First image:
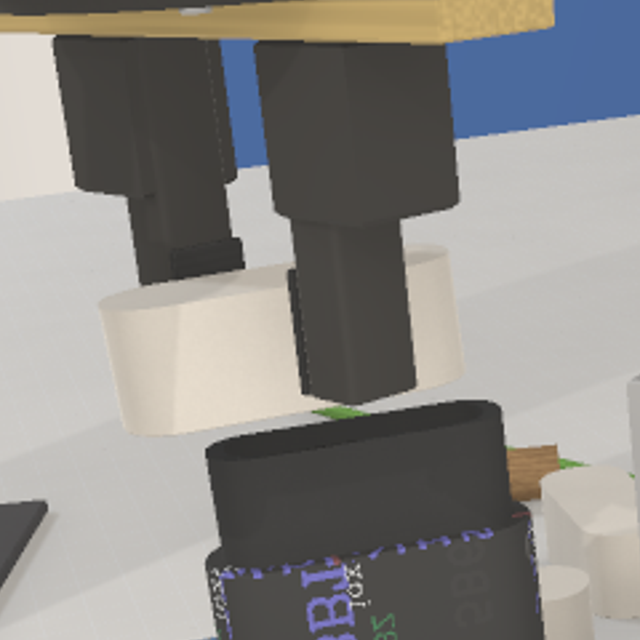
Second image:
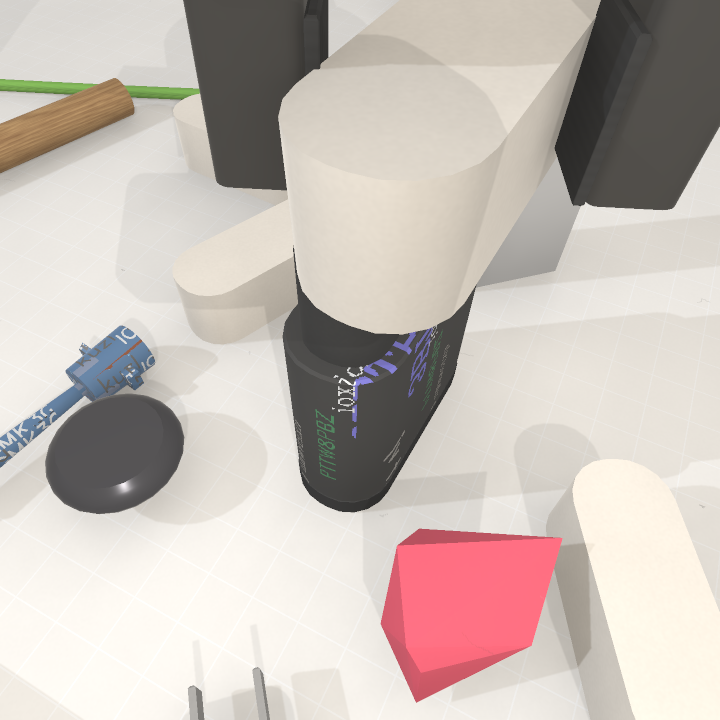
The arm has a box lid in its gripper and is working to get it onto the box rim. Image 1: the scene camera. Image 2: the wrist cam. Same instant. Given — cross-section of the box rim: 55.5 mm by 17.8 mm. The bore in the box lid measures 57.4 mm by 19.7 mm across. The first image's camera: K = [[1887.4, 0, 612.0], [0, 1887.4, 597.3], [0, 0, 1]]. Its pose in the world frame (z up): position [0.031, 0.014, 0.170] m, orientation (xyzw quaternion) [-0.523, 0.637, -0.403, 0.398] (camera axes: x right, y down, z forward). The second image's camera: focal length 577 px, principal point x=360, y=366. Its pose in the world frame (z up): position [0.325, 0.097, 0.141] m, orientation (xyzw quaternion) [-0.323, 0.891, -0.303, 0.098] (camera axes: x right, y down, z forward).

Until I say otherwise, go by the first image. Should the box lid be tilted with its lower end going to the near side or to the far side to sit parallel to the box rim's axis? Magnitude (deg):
0°
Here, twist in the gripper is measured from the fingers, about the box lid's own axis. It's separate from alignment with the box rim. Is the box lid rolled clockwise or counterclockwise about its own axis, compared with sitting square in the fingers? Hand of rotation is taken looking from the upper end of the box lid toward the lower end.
clockwise
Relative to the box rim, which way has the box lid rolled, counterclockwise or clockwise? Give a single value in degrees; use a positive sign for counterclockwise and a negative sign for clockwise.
0
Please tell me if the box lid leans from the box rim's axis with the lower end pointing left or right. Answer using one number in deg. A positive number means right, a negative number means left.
1
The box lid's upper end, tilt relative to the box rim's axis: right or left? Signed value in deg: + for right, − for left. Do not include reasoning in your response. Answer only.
-1
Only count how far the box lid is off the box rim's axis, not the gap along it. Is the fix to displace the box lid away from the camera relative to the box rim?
Yes
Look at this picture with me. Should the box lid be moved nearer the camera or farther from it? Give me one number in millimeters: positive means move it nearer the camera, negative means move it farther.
-13.4 mm
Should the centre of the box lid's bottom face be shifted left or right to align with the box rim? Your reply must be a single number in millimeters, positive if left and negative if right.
-9.5
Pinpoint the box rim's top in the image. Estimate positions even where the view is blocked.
x=355, y=429
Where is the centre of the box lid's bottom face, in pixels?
x=297, y=397
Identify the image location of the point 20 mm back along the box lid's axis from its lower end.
x=277, y=286
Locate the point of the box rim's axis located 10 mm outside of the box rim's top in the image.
x=348, y=376
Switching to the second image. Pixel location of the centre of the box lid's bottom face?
x=447, y=188
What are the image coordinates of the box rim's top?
x=403, y=184
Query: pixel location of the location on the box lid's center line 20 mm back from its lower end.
x=468, y=49
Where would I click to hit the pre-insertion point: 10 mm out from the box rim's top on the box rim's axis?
x=408, y=133
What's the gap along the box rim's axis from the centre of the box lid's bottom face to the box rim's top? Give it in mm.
10.6 mm
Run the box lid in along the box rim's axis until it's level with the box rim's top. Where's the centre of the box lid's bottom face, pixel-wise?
x=438, y=244
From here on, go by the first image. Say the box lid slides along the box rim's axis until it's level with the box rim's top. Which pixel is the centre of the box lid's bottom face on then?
x=306, y=455
